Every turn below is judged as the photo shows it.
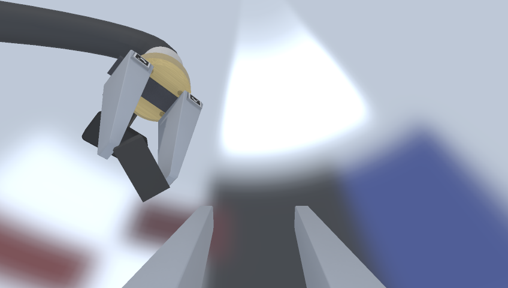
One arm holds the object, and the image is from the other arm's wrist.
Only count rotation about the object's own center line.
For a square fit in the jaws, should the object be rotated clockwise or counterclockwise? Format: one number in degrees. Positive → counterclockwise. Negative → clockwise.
30.1

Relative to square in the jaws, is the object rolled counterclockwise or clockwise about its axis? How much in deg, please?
Clockwise, 30.1 deg
